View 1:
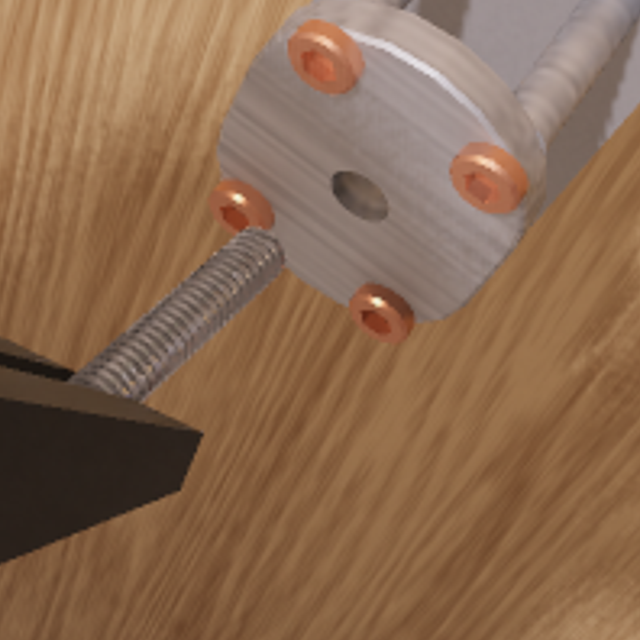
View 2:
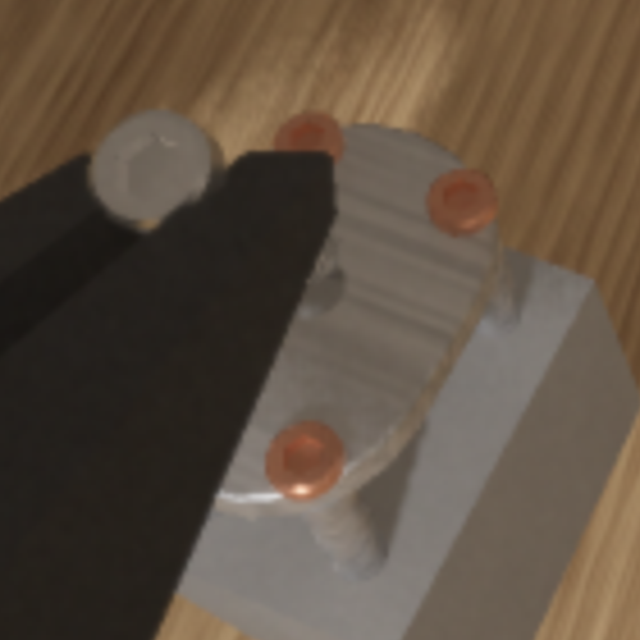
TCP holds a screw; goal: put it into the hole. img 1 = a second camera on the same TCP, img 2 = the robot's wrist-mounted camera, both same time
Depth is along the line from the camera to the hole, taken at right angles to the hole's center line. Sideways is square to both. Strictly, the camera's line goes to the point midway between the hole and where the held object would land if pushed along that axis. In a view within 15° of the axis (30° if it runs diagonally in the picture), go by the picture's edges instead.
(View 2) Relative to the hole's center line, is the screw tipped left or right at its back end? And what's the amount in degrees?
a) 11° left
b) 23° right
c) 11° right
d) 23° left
a
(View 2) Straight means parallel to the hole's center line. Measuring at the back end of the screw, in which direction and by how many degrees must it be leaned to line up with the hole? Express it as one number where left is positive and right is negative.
-11°
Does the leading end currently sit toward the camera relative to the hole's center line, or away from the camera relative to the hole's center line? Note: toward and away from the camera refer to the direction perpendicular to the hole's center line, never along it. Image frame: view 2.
toward
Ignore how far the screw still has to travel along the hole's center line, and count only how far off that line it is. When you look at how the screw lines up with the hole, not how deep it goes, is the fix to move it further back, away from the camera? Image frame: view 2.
Yes
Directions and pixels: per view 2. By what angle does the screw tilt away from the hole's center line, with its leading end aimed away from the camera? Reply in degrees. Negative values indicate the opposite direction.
16
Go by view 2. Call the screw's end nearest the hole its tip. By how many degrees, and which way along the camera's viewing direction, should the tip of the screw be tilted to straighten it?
16° toward the camera
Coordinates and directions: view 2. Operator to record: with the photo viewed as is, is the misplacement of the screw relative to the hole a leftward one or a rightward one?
Rightward
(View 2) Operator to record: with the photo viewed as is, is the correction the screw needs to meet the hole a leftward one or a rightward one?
Leftward
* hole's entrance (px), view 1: (359, 196)
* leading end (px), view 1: (261, 251)
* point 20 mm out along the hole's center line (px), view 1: (236, 358)
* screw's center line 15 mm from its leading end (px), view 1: (165, 337)
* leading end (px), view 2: (313, 253)
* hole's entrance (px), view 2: (312, 287)
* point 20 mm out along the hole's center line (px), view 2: (257, 173)
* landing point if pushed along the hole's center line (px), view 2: (340, 313)
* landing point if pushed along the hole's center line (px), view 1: (330, 164)
